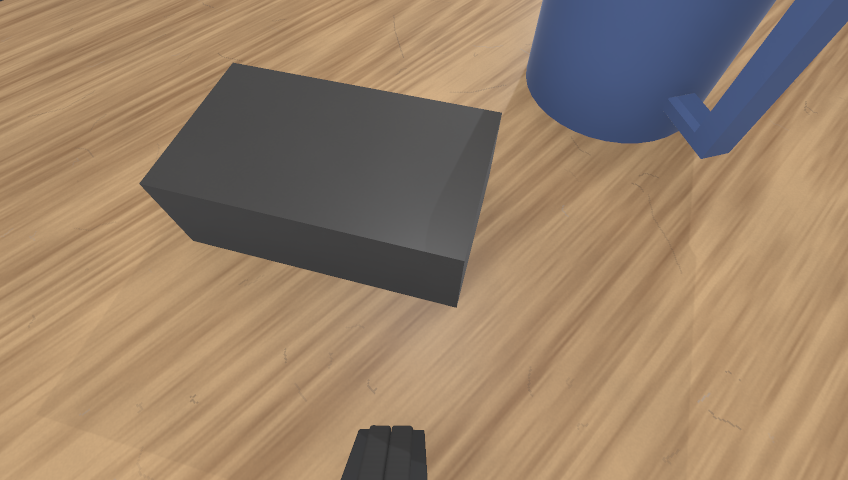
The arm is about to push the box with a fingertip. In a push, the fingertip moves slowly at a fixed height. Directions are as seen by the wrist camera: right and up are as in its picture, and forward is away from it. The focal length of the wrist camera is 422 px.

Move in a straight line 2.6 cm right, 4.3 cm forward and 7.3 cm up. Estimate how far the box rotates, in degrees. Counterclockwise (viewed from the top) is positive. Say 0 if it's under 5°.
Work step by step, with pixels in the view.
The push goes from (391, 445) to (466, 203).
In the view, it goes mostly up.
The center of mass is at (339, 179). Projected to the push's height, it's at (344, 196).
The push's line passes right of the center of mass.
Pushing up, right of the center of mass, turns it counterclockwise.
Answer: 32

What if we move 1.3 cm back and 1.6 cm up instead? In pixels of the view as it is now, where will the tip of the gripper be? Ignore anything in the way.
(387, 408)
